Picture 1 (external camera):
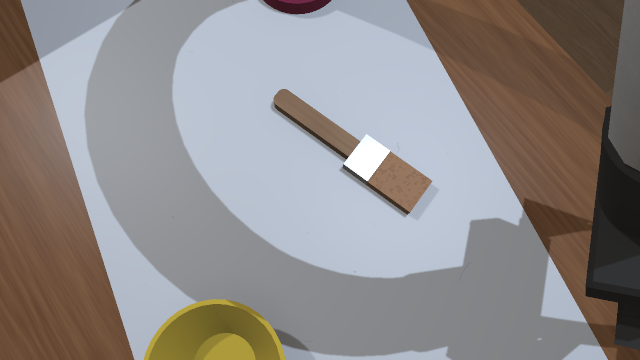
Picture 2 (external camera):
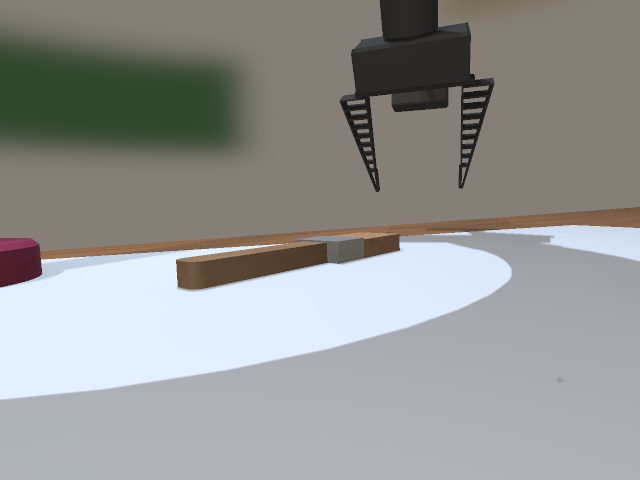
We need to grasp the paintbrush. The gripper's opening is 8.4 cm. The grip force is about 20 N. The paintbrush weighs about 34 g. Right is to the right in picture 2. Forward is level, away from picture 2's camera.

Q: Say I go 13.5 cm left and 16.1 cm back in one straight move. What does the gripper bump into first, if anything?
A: Nothing
